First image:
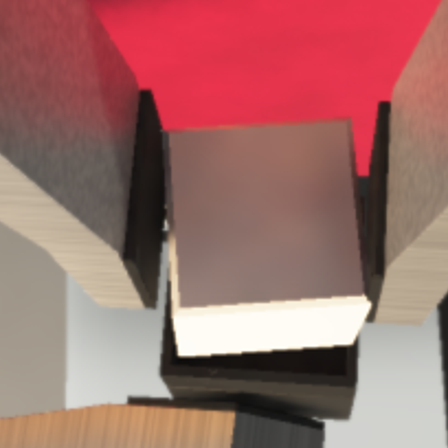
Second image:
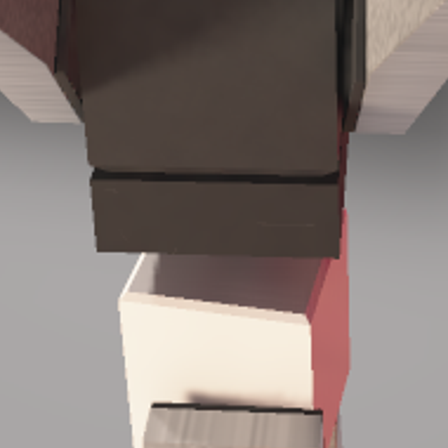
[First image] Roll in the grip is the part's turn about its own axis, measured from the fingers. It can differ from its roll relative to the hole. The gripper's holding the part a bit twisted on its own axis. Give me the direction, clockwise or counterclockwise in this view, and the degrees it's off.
Counterclockwise, 8°
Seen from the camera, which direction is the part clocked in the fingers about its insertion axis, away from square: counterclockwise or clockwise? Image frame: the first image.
counterclockwise
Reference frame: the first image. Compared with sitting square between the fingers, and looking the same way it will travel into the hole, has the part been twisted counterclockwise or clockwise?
counterclockwise
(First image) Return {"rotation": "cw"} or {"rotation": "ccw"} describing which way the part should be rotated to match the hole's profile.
{"rotation": "cw"}
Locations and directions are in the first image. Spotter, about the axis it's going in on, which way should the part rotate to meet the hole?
Clockwise
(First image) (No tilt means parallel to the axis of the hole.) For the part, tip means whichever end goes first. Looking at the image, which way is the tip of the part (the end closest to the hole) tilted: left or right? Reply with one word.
left
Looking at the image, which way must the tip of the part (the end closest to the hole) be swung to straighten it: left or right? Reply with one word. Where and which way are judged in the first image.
right
